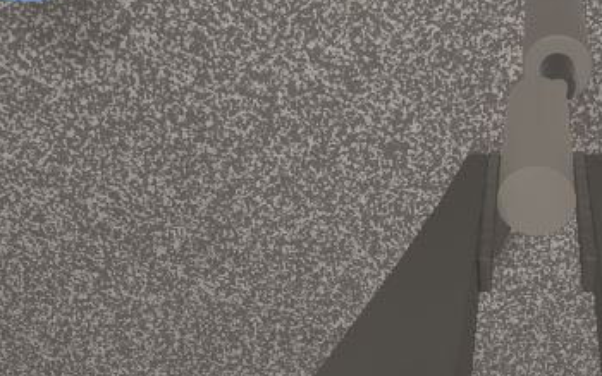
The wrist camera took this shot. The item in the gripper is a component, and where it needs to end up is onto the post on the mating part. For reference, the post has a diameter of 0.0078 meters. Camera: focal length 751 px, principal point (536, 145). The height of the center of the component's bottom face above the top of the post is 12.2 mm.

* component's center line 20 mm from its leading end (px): (536, 152)
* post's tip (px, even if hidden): (559, 100)
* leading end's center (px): (537, 104)
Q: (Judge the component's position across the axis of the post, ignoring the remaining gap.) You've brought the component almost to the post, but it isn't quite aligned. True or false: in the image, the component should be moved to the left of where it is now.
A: False
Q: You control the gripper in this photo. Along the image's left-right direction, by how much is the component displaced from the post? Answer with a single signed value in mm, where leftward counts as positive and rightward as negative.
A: +4.2 mm
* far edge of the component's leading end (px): (538, 132)
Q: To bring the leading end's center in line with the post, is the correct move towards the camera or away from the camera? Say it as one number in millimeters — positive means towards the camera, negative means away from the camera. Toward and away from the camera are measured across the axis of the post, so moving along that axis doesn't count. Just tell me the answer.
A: -4.6
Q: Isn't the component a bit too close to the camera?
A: Yes
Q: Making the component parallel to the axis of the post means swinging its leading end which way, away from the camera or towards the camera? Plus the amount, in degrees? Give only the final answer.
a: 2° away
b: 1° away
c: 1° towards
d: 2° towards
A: d
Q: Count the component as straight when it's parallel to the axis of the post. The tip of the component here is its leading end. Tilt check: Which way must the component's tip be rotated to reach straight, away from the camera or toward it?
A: The tip must be rotated 2° toward the camera.
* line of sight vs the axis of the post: 24°
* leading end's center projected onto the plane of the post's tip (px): (537, 79)
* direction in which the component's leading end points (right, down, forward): [0.00, -0.42, 0.91]
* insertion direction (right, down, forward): [0.00, -0.46, 0.89]
